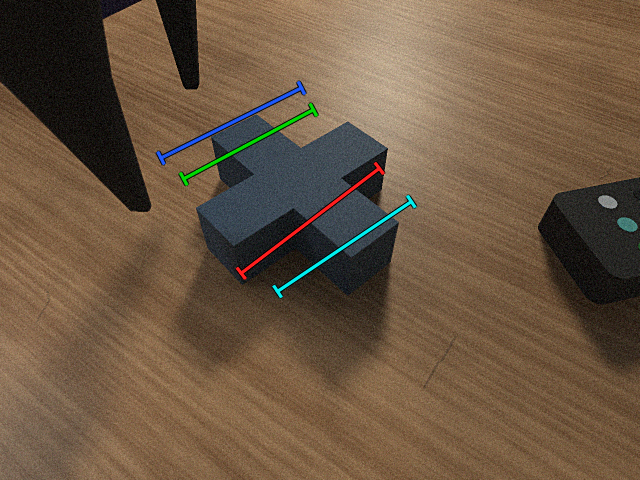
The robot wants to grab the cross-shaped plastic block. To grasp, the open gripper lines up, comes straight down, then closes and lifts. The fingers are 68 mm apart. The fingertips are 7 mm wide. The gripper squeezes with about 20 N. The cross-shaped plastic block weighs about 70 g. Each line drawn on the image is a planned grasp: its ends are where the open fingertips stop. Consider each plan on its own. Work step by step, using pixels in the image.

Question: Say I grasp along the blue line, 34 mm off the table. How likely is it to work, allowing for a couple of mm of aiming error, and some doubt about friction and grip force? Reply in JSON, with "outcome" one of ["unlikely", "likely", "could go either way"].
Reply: Open fingertips: (161, 158) and (301, 87)
Way in: clear.
Between the pads: nothing. They close 10 mm short of it.
Answer: {"outcome": "unlikely"}

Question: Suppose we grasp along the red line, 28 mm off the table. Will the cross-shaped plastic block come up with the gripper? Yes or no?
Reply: Open fingertips: (241, 273) and (379, 168)
Way in: clear.
Between the pads: nothing. They close 4 mm short of it.
Answer: No
